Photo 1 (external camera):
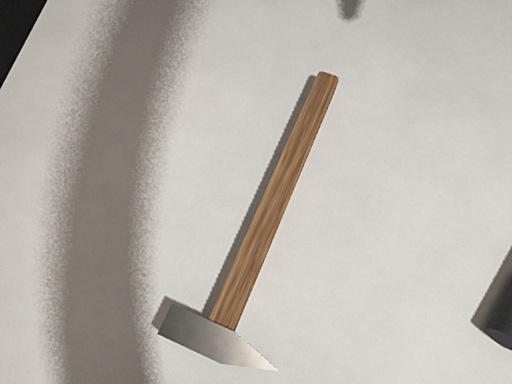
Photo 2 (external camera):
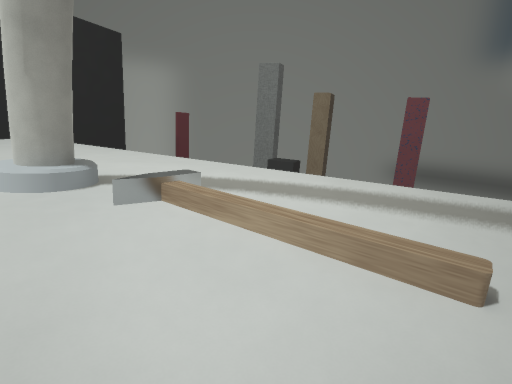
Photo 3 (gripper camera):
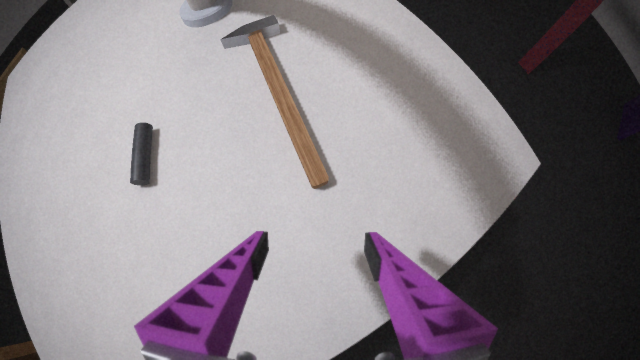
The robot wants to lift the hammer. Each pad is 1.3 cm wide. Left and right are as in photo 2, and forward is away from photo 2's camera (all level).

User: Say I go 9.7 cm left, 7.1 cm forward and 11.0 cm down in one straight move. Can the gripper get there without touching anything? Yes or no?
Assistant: No
